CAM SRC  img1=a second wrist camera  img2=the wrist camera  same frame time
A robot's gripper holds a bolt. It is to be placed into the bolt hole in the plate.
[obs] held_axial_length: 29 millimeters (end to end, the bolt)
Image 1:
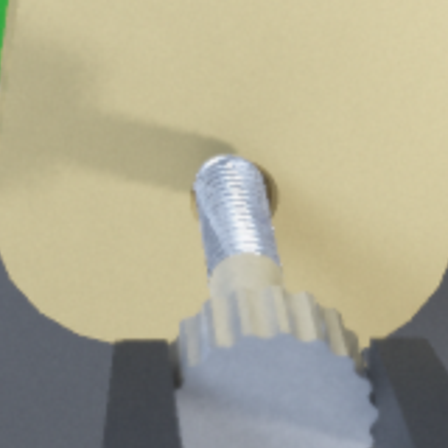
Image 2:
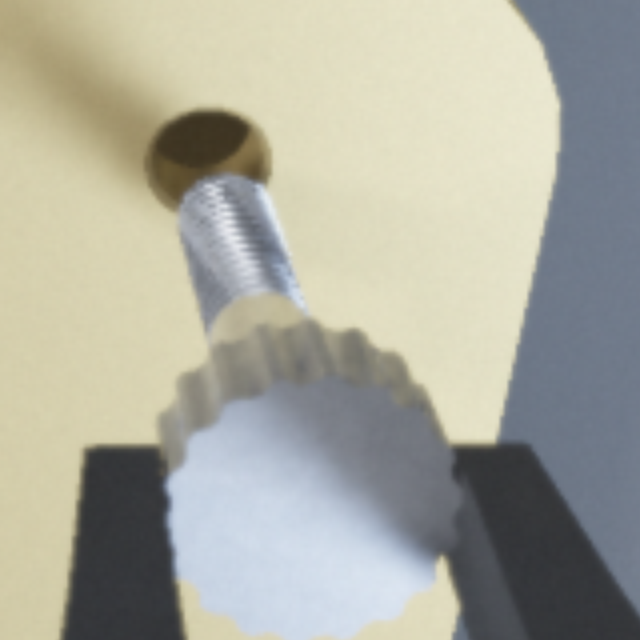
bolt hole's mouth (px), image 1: x=234, y=198
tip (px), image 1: x=228, y=182
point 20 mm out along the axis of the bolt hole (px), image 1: x=270, y=343
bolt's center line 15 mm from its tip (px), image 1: x=248, y=293
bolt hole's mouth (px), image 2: x=208, y=163
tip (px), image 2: x=224, y=215
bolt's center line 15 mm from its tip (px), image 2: x=265, y=352
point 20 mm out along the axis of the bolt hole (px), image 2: x=252, y=358
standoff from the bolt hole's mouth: 2 mm
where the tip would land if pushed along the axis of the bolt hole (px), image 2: x=220, y=201
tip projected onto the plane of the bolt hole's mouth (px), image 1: x=226, y=172

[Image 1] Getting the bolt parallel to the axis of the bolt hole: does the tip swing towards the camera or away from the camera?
away

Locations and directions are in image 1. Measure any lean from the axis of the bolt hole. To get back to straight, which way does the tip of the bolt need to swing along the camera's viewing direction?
Away from the camera

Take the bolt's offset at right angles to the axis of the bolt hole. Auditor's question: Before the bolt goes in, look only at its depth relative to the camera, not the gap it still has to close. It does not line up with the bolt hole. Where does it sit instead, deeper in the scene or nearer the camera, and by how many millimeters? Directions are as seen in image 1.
Nearer the camera, 3 mm

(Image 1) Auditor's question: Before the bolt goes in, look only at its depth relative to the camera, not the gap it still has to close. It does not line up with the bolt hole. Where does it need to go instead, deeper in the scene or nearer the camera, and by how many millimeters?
Deeper in the scene, 3 mm

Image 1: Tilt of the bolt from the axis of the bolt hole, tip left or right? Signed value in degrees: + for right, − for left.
2

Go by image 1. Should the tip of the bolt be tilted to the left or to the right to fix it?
The tip should be tilted to the left.

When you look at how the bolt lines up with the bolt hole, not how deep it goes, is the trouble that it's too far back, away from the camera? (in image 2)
Yes

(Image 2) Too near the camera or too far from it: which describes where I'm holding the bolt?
Too far from it.

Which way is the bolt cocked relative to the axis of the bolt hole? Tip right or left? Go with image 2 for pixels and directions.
left

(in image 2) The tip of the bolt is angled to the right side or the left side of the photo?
It is angled to the left side.
